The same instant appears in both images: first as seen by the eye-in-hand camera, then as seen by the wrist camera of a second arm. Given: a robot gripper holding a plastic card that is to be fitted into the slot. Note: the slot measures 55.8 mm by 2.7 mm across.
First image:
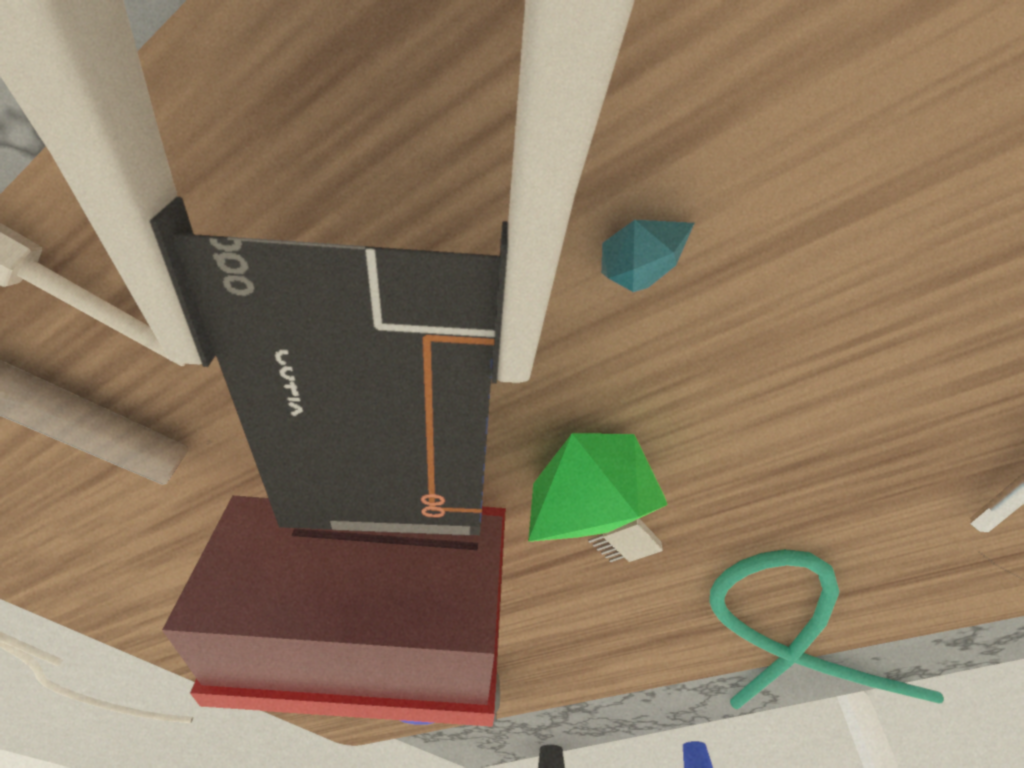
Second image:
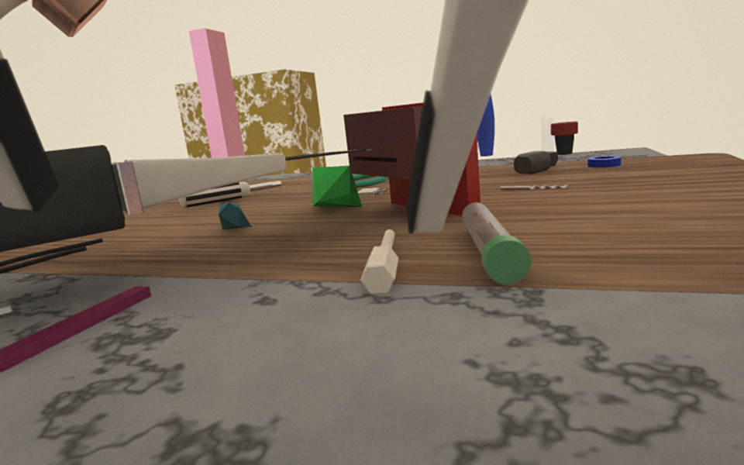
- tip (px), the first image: [380, 530]
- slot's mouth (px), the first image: [385, 539]
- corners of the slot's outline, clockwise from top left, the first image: [294, 528], [478, 542], [477, 550], [291, 536]
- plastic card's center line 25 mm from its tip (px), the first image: [372, 473]
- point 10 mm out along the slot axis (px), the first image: [383, 519]
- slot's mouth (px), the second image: [373, 159]
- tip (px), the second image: [350, 151]
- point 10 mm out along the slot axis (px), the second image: [360, 161]
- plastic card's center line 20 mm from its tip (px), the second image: [323, 154]
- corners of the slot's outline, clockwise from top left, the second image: [352, 156], [396, 158], [396, 162], [353, 160]
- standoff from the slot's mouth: 16.0 mm
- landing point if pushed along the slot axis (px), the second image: [370, 147]
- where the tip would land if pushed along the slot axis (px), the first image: [385, 562]
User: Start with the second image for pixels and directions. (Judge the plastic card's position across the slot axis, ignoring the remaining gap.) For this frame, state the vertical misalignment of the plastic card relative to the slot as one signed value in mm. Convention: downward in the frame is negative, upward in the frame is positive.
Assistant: +7.7 mm
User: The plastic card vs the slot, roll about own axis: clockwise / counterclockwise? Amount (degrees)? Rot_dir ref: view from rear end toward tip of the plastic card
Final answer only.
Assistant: 3° counterclockwise
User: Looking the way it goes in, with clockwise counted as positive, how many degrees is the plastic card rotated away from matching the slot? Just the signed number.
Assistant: -3
